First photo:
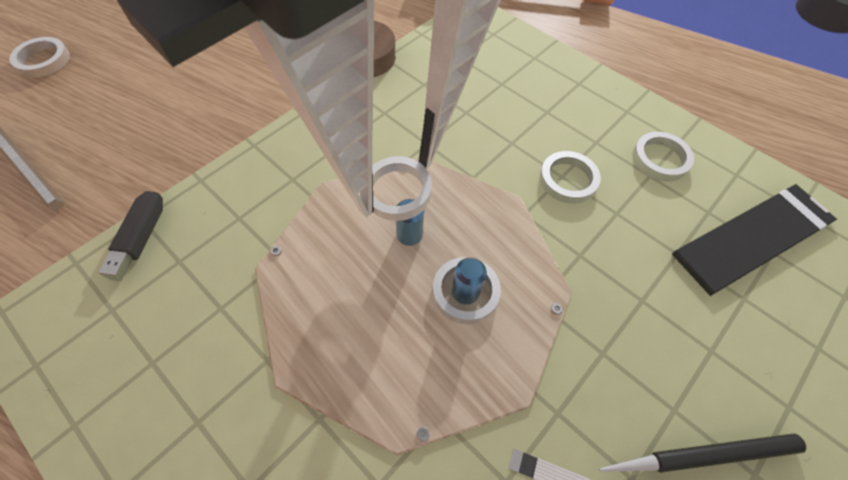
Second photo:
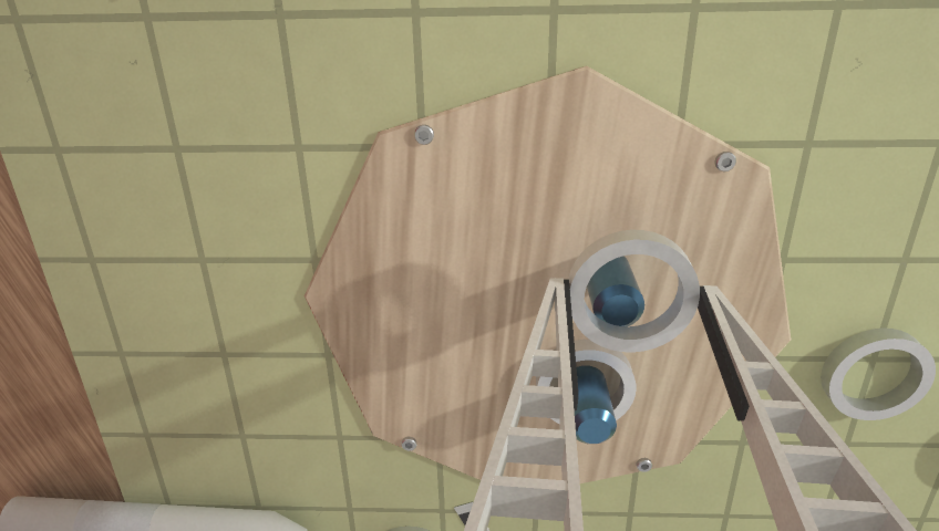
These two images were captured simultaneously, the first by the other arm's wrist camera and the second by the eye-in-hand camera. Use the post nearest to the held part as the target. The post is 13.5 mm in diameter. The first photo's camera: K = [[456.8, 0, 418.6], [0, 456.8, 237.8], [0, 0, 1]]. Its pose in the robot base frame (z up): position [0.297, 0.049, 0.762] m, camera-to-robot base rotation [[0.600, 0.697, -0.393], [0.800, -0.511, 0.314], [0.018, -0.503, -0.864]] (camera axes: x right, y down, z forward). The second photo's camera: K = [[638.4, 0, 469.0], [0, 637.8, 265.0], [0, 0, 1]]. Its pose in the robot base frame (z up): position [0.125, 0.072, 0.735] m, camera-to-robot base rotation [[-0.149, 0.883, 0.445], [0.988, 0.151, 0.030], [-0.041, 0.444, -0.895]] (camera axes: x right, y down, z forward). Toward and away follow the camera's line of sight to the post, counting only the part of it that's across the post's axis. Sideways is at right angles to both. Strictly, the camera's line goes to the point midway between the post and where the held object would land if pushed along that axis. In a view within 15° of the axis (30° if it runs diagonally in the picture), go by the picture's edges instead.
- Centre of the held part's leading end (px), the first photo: (397, 192)
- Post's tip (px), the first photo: (409, 208)
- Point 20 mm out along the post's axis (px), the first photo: (409, 181)
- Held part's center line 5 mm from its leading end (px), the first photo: (397, 185)
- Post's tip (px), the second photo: (620, 310)
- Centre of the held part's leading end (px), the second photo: (629, 286)
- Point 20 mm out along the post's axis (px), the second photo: (634, 354)
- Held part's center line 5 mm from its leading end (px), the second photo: (632, 295)
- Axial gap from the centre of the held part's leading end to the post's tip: 2.9 mm
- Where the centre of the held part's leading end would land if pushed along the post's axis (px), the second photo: (627, 281)
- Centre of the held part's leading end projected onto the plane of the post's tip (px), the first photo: (397, 195)
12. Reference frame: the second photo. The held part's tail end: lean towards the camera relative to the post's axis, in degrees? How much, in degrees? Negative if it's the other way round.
1
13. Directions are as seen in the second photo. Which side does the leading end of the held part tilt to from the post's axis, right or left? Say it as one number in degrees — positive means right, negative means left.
2
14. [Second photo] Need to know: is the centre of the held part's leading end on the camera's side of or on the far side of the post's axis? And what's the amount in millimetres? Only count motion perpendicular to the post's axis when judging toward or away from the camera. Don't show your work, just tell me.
7.7 mm to the camera's side
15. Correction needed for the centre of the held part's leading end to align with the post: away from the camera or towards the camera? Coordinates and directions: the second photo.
Away
